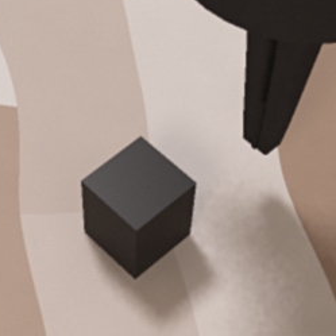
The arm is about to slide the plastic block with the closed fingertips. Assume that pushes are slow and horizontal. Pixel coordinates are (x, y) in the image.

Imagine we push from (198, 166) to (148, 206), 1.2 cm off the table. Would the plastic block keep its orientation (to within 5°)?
Yes.
